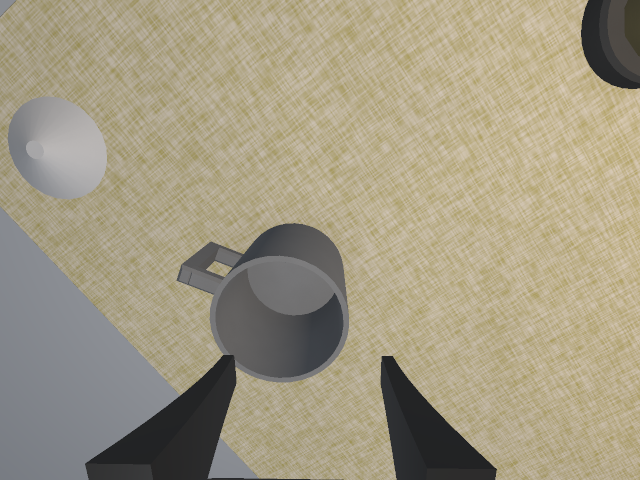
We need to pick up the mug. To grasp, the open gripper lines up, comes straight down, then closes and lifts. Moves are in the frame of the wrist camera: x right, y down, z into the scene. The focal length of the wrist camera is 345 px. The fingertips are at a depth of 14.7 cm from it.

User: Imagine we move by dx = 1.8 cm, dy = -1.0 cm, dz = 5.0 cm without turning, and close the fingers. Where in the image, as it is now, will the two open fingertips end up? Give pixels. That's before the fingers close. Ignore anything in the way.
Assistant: [288, 319] and [397, 319]

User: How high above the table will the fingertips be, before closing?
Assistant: 9.9 cm

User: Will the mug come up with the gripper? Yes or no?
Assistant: No
